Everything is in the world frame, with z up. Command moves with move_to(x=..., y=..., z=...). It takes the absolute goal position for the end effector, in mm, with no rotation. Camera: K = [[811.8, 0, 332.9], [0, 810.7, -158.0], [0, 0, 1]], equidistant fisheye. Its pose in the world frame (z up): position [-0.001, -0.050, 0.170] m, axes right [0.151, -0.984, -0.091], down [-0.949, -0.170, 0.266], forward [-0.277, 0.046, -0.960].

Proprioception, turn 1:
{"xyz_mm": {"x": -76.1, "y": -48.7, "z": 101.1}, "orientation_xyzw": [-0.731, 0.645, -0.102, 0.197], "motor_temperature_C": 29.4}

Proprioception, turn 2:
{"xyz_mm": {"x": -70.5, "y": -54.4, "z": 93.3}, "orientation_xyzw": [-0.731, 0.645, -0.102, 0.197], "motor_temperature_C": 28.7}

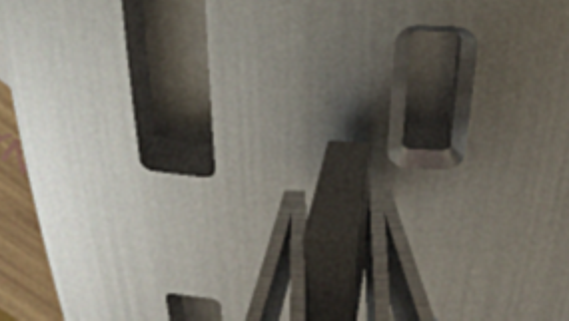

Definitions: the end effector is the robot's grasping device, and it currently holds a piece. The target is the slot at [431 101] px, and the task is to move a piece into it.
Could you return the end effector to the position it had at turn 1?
move_to(x=-76.1, y=-48.7, z=101.1)
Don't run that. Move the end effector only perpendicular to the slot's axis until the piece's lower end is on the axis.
move_to(x=-54.8, y=-62.2, z=93.3)
